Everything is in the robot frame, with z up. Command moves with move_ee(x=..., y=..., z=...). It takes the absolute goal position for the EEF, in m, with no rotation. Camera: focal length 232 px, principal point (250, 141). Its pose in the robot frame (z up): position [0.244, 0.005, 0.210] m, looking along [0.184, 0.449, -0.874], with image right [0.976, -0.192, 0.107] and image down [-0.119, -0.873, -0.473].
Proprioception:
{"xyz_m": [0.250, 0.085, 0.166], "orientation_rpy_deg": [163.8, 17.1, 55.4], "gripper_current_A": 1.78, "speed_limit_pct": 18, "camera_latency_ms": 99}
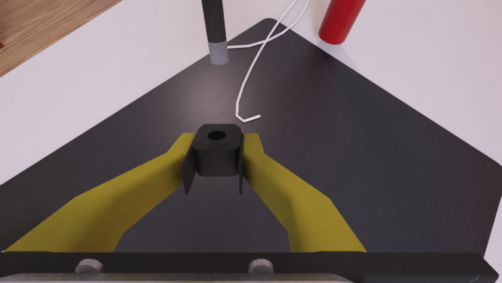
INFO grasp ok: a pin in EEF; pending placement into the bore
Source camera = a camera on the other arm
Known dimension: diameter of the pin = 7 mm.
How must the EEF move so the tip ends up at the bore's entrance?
move_ee(x=0.246, y=0.066, z=0.142)

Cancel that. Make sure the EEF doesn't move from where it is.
move_ee(x=0.250, y=0.085, z=0.166)
